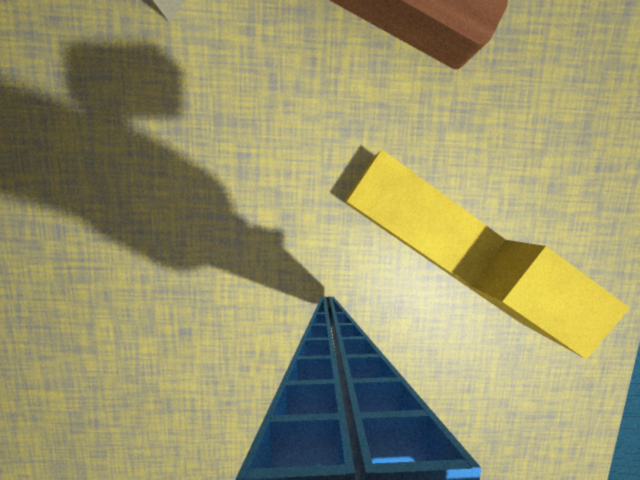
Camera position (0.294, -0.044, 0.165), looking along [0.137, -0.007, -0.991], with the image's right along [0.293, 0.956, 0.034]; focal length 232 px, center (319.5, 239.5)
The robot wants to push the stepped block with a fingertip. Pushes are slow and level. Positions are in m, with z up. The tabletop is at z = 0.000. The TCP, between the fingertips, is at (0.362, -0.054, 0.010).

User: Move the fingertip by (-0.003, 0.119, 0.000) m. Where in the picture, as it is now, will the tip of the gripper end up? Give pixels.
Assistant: (489, 250)

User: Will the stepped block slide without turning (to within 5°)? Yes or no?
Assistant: No

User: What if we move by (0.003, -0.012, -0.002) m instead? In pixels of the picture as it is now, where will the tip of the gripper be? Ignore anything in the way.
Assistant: (312, 313)
